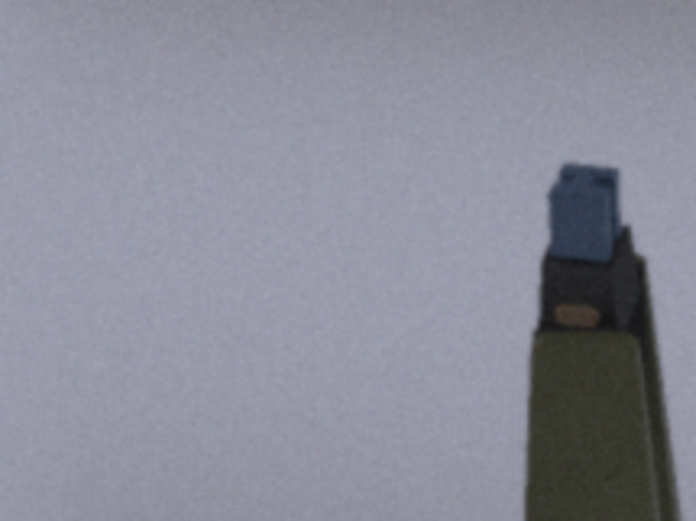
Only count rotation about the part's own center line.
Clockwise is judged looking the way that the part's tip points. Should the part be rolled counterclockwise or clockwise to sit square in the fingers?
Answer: Clockwise
